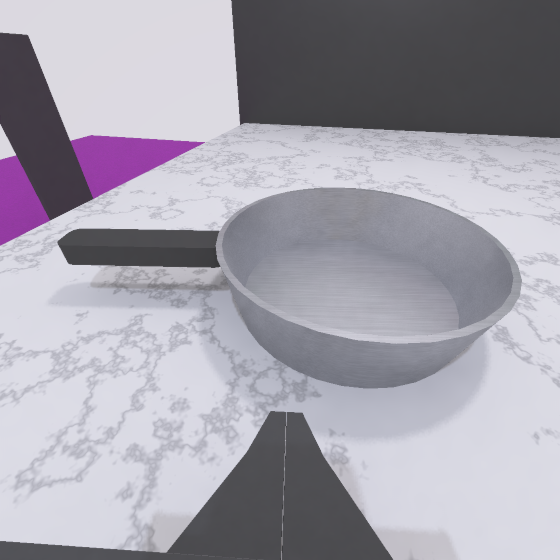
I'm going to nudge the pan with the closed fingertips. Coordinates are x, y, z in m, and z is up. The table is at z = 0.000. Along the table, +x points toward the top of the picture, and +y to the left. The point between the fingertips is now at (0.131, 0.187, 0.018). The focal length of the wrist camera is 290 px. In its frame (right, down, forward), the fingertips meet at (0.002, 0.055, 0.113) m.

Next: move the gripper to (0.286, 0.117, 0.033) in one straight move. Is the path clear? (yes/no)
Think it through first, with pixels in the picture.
Path of the gripper's tip: (286, 420) to (372, 215)
Height above the table: 0.018 m to 0.033 m
After 0.027 m, a finger hits the pan at (323, 357).
Answer: no

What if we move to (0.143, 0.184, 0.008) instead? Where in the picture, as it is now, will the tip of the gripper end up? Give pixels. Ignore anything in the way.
(291, 403)

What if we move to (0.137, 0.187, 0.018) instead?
(285, 404)

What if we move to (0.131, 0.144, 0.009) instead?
(390, 431)

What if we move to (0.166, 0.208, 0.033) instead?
(239, 326)

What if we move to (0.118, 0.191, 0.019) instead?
(275, 452)
